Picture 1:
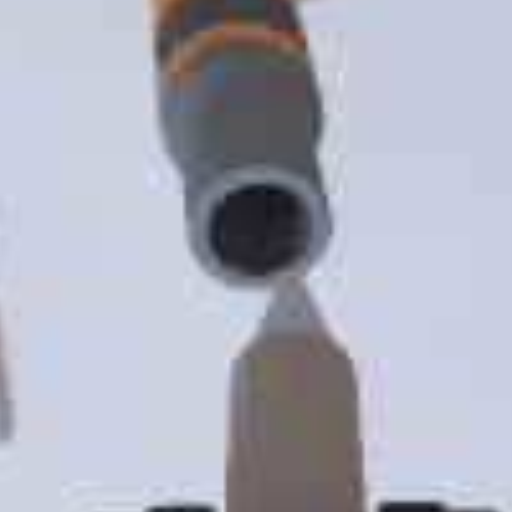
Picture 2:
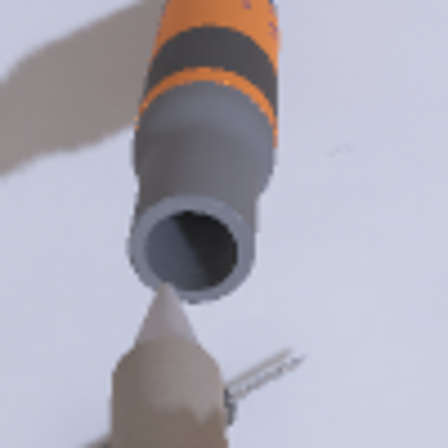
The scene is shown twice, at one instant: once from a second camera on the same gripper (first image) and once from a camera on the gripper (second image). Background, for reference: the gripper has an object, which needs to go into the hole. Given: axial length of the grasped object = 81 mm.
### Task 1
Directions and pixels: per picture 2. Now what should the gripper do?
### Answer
Tilt the object's rear end 5° left, pivoting on its tip. Shift the object 2.7 mm right. Then guide it straight in.
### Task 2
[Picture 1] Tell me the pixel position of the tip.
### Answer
(291, 274)
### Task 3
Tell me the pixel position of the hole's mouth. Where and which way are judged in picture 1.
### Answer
(260, 230)
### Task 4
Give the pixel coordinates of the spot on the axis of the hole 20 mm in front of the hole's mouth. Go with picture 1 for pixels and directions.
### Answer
(276, 325)
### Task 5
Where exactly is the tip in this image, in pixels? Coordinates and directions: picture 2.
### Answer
(165, 289)
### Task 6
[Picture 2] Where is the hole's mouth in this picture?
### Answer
(191, 251)
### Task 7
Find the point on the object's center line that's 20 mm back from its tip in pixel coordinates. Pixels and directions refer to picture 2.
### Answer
(167, 382)
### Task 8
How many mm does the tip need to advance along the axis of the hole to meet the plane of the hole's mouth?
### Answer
9.9 mm
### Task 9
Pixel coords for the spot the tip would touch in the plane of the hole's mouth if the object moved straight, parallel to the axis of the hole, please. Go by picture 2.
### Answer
(171, 250)
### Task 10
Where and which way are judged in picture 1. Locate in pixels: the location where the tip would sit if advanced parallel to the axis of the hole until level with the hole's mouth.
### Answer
(282, 230)
